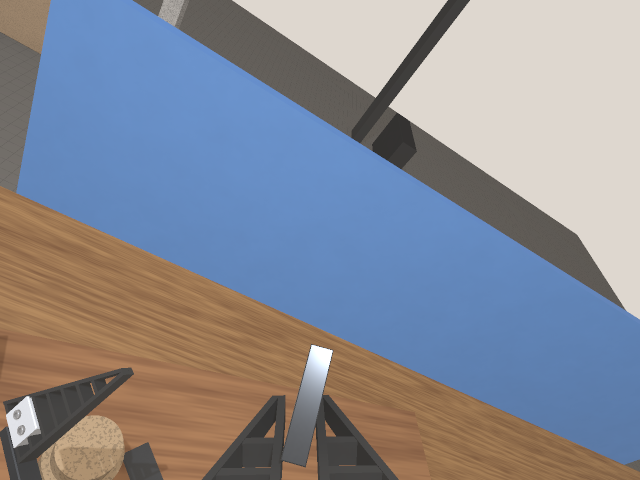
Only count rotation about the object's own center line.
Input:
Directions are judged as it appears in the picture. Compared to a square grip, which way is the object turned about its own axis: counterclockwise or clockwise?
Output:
clockwise
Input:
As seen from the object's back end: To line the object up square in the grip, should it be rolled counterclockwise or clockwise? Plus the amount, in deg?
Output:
15° counterclockwise
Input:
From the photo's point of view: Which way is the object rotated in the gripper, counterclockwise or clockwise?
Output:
clockwise
